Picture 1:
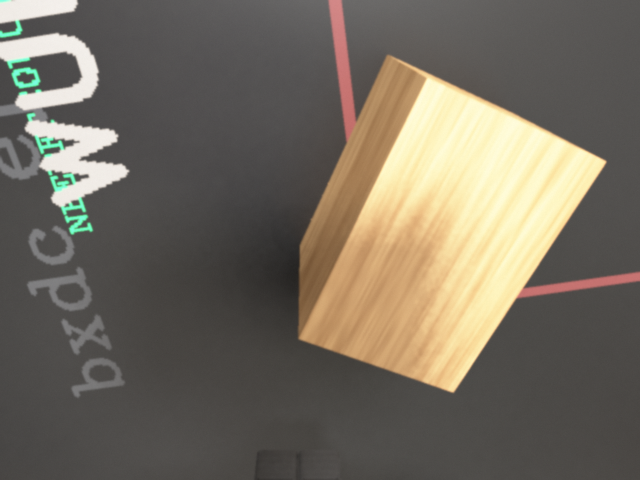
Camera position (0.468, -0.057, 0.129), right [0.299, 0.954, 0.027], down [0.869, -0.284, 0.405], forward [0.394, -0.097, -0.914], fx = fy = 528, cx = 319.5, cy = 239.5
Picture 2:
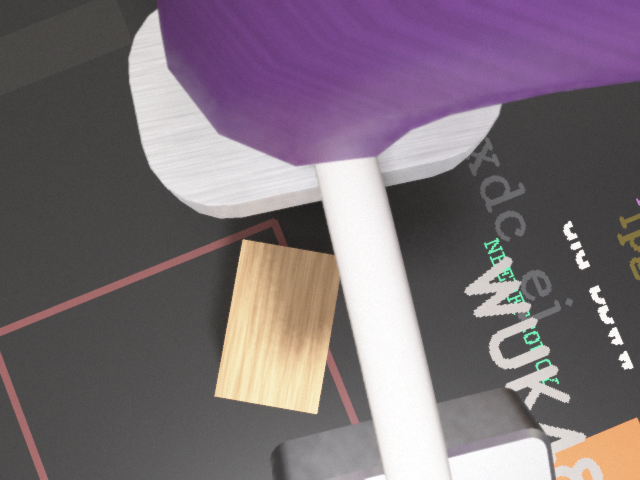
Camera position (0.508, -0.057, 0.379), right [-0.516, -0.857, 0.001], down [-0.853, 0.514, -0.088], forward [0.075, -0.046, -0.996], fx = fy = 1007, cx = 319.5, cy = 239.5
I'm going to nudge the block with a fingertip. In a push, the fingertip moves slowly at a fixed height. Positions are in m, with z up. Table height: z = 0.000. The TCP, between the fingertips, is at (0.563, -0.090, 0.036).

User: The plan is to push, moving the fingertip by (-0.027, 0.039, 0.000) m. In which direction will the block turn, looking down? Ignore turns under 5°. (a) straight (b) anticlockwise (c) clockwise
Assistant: b
